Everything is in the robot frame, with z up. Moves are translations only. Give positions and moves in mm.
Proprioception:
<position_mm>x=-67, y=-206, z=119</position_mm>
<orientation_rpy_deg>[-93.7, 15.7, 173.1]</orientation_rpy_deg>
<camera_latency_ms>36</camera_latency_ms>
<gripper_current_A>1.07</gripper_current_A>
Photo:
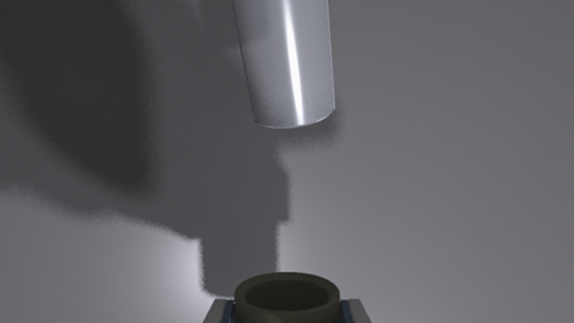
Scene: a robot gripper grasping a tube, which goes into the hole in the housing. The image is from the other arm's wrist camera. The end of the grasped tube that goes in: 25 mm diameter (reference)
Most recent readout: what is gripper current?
1.07 A
